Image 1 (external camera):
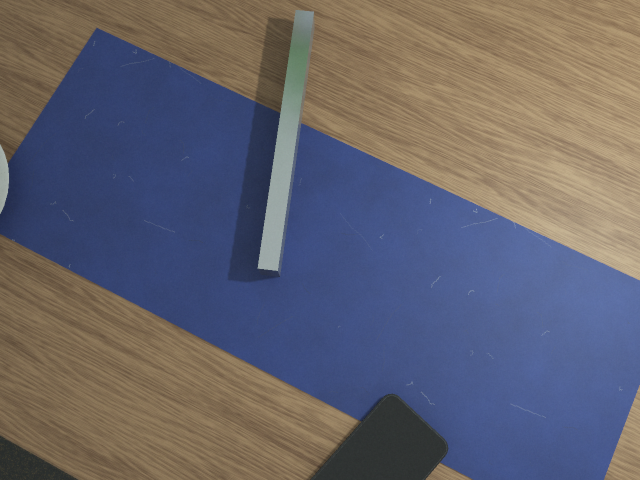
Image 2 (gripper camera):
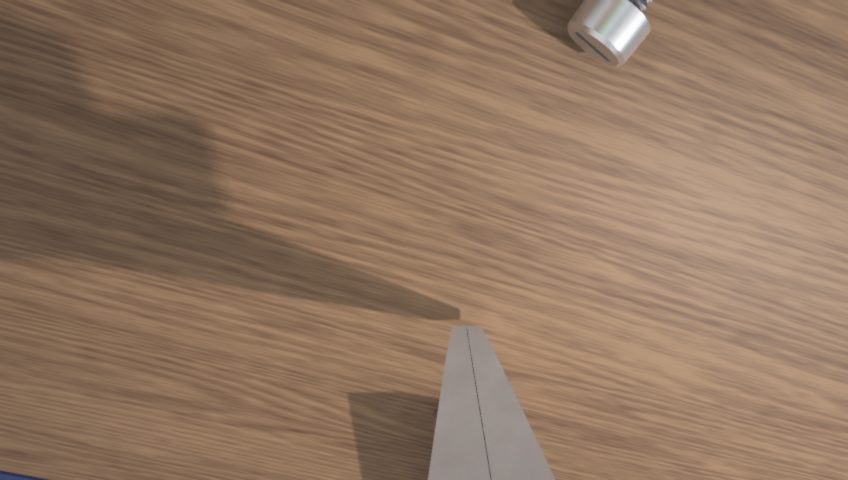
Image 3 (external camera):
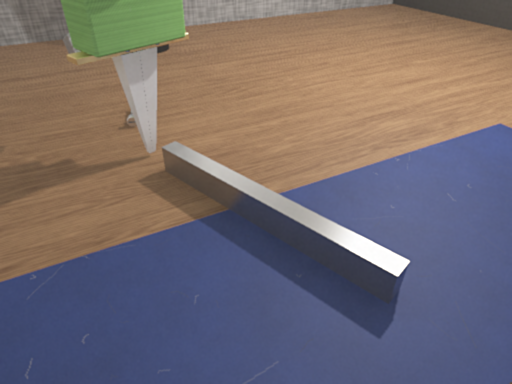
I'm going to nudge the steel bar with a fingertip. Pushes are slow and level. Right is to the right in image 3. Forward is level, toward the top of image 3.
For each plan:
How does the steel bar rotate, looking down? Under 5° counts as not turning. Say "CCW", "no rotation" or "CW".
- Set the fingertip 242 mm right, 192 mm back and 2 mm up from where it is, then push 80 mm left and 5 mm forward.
CW
